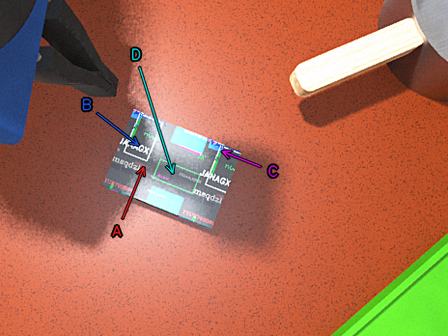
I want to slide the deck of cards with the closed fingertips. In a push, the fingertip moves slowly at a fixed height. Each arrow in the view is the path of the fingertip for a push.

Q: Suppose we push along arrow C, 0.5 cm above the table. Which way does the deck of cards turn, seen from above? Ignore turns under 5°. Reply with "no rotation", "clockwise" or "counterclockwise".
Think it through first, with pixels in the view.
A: The push goes from [260, 166] to [222, 151].
In the view, it goes mostly left.
The center of mass is at [172, 170].
The push's line passes above the center of mass.
Pushing left, above the center of mass, turns it counterclockwise.
Answer: counterclockwise
